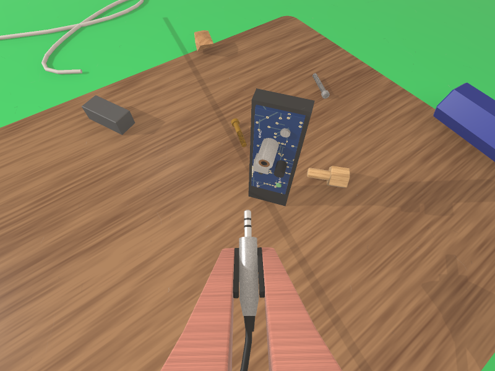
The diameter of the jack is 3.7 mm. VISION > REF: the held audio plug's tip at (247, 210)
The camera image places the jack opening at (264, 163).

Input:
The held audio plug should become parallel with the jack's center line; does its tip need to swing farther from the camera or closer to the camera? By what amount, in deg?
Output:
7 degrees farther

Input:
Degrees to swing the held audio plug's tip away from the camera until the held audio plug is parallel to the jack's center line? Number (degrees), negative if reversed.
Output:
7

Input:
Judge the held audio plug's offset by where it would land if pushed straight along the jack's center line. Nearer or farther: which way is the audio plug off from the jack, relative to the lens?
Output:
Nearer

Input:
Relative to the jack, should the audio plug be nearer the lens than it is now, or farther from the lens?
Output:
Farther

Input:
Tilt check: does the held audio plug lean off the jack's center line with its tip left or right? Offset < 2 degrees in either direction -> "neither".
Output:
Left

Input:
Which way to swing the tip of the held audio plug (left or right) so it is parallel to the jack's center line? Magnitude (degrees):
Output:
19 degrees right
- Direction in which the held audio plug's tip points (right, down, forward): [-0.02, -0.92, 0.39]
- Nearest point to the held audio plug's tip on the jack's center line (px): (247, 213)
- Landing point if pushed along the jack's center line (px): (264, 160)
